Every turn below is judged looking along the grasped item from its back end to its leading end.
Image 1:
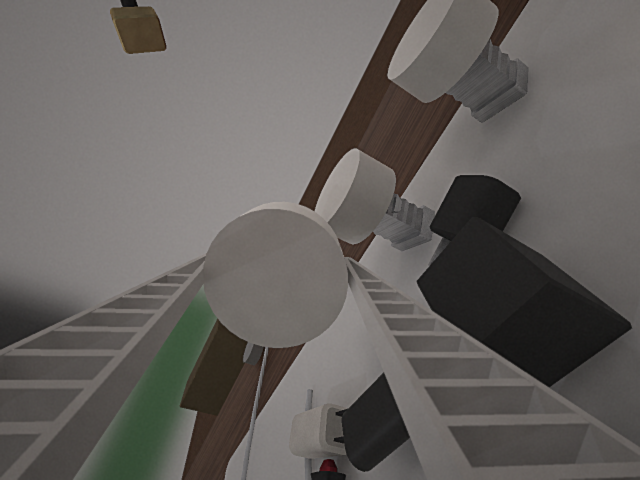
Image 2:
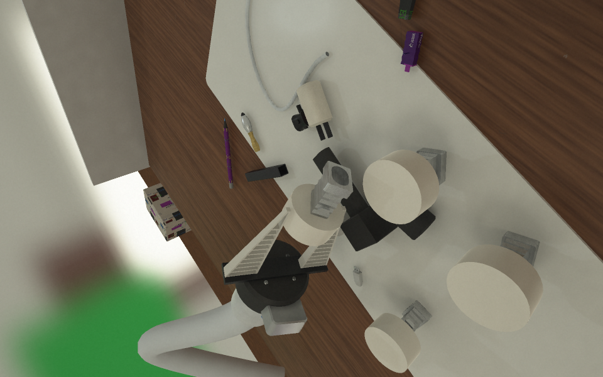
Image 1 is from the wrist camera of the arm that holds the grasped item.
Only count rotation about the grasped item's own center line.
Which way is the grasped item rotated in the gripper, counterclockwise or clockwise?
Counterclockwise
